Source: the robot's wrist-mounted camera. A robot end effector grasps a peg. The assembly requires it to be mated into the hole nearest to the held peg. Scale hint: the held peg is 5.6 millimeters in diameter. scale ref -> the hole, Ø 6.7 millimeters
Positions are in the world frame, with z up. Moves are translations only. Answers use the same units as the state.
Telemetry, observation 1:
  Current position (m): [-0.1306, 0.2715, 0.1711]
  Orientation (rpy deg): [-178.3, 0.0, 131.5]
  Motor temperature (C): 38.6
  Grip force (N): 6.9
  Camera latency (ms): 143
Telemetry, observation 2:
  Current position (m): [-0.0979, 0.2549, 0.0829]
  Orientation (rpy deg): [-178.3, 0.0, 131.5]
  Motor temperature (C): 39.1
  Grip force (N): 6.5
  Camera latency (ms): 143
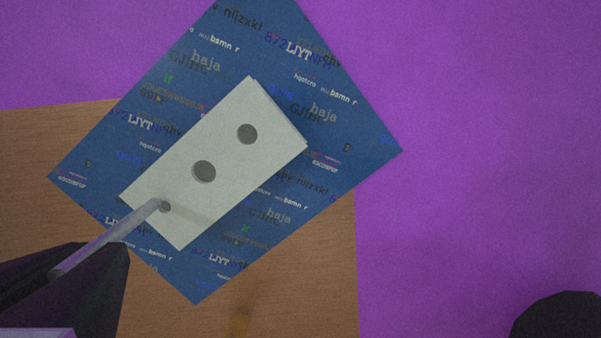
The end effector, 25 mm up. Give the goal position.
[-0.0979, 0.2549, 0.1079]

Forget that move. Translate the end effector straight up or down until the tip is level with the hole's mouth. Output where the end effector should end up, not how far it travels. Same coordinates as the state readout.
[-0.0979, 0.2549, 0.0827]
